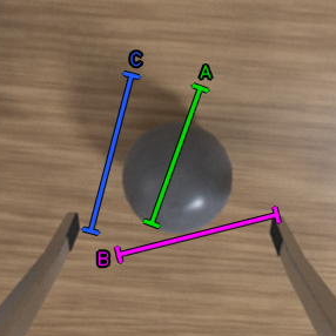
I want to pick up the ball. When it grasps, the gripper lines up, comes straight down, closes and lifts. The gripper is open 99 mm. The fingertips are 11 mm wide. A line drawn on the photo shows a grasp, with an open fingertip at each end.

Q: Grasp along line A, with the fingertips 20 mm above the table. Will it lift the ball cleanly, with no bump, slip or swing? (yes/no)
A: yes
